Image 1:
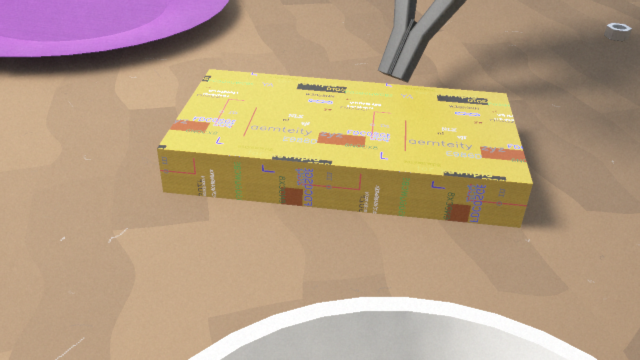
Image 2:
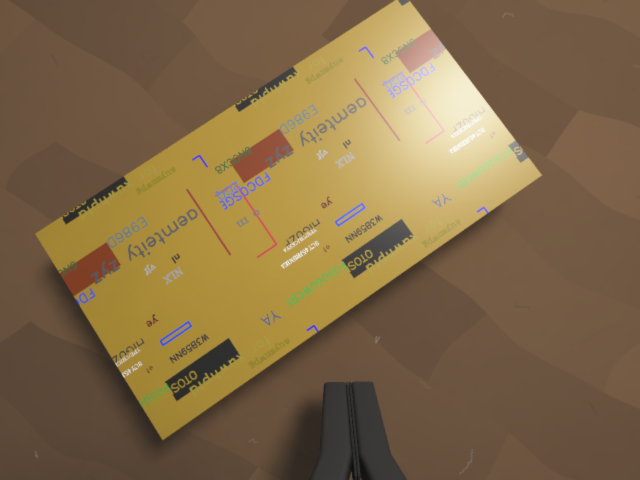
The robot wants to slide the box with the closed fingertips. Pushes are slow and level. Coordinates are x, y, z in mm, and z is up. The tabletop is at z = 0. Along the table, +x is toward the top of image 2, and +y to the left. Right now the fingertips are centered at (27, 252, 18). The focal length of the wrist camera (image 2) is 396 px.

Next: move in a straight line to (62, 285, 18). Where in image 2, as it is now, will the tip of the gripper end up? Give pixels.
(260, 295)

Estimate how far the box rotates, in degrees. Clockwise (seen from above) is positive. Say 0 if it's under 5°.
16
